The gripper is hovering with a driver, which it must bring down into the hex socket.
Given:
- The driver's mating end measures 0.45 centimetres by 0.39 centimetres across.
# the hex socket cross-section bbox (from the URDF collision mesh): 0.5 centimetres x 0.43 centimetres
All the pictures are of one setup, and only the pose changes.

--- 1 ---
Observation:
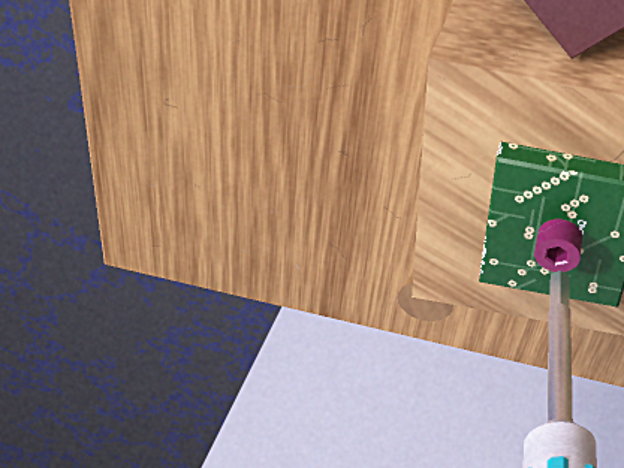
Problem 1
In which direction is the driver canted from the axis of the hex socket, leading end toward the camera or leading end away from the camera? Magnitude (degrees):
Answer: away, 3.4 degrees
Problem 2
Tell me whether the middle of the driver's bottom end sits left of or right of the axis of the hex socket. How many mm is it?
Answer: right, 1.2 mm
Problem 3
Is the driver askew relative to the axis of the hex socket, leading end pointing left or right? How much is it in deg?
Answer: left, 5.7 degrees
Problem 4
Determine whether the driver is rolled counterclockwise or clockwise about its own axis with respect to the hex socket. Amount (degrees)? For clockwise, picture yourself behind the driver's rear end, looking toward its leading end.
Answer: counterclockwise, 5.4 degrees
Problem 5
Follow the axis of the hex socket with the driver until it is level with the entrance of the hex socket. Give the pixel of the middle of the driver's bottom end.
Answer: (562, 258)

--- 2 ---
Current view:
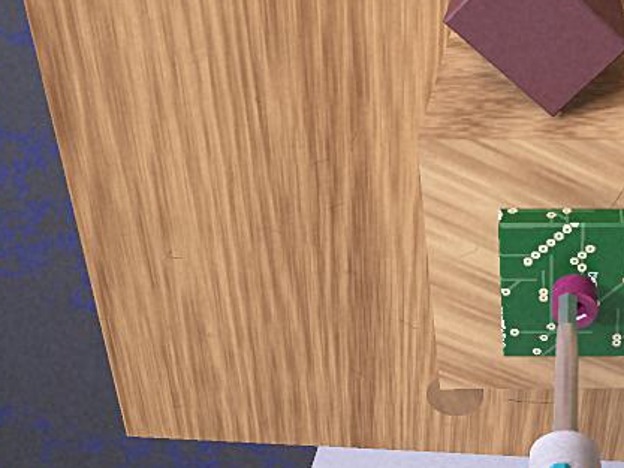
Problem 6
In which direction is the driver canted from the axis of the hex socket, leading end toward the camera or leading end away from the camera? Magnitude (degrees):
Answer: 0.0 degrees
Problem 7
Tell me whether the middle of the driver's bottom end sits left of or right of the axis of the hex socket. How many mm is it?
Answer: left, 1.5 mm
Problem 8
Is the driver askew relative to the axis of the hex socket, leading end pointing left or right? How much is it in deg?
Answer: right, 1.3 degrees
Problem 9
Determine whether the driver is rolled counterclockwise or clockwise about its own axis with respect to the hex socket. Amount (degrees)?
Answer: 0.0 degrees
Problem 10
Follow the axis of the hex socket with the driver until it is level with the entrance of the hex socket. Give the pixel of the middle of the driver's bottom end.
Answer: (567, 298)

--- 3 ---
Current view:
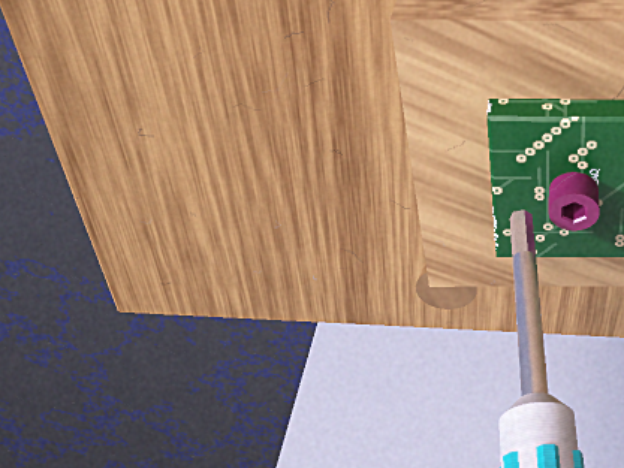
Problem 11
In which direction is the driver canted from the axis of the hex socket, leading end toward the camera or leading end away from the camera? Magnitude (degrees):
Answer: toward, 9.1 degrees
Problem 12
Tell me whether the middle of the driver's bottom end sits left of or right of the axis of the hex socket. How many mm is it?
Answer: left, 10.5 mm
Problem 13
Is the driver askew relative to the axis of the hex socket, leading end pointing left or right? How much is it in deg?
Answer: left, 5.5 degrees
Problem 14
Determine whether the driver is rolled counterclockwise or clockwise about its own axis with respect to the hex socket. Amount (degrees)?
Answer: clockwise, 18.4 degrees
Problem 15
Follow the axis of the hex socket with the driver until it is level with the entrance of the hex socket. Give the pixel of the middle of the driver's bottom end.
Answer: (520, 213)

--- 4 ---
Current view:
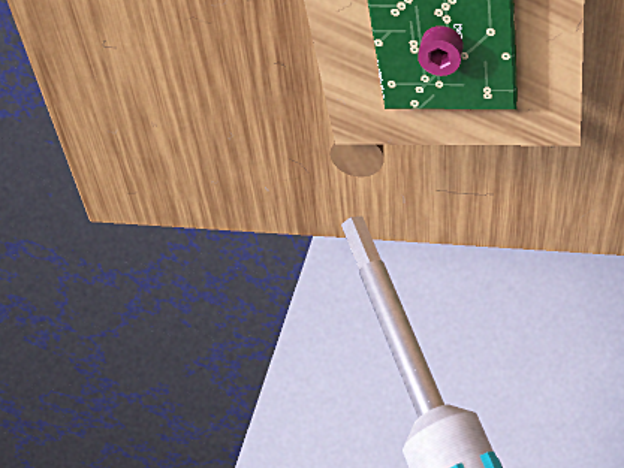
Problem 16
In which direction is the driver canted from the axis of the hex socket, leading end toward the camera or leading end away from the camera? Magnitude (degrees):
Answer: toward, 8.0 degrees
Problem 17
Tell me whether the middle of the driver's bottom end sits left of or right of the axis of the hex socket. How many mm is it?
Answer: left, 8.7 mm
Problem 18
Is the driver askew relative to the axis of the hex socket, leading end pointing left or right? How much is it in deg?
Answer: left, 31.1 degrees
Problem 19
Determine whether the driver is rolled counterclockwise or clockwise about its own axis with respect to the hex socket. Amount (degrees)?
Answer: counterclockwise, 1.2 degrees
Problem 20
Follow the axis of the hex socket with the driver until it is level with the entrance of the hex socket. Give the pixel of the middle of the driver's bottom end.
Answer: (402, 48)

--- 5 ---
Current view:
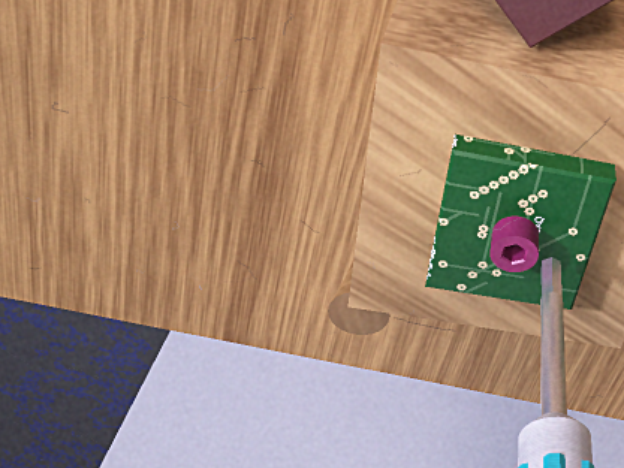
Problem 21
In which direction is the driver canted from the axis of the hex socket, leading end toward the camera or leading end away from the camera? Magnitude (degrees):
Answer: toward, 2.4 degrees
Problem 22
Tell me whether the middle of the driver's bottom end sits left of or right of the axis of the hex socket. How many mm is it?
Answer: right, 7.7 mm
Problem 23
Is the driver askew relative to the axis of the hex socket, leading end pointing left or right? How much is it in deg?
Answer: left, 1.2 degrees
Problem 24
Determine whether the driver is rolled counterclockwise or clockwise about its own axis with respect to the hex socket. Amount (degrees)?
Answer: counterclockwise, 7.8 degrees
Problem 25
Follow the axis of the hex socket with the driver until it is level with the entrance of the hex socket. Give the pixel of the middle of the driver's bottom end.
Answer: (550, 263)
